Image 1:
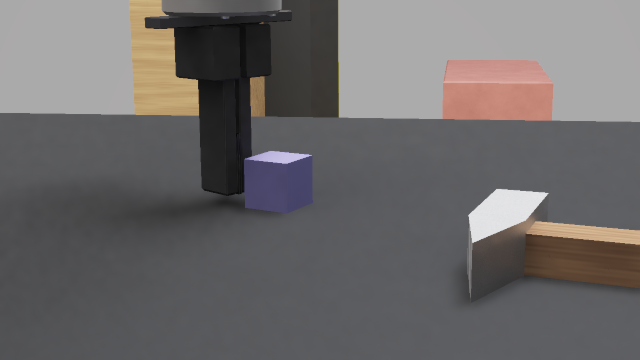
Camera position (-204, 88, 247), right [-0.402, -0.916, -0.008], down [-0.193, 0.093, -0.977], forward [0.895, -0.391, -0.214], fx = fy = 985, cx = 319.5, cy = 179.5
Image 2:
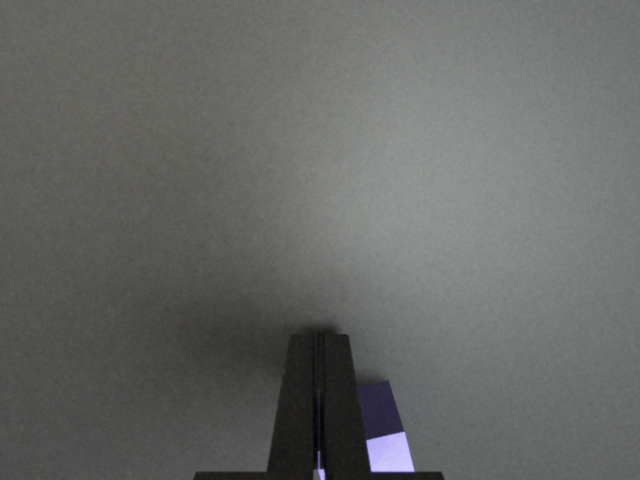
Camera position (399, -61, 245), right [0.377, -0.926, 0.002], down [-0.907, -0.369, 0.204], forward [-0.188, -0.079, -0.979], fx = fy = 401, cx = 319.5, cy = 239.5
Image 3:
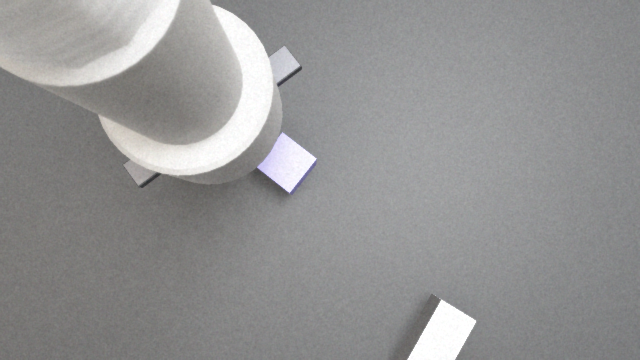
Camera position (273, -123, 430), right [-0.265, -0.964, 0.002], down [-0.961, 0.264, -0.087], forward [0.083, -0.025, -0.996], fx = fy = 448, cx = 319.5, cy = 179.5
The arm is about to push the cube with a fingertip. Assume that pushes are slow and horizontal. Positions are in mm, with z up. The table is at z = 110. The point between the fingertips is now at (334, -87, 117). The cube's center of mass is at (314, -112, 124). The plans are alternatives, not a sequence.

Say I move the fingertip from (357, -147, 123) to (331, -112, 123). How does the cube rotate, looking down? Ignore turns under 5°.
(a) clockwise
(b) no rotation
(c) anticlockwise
c

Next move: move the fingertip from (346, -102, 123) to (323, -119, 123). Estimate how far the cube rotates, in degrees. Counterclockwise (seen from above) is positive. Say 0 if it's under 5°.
-28

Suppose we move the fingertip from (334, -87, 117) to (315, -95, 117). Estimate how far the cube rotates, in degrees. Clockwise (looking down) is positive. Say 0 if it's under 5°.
-32

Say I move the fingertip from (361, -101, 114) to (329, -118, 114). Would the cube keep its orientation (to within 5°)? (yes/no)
no

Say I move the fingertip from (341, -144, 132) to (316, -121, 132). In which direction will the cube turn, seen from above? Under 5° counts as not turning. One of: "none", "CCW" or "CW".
CW
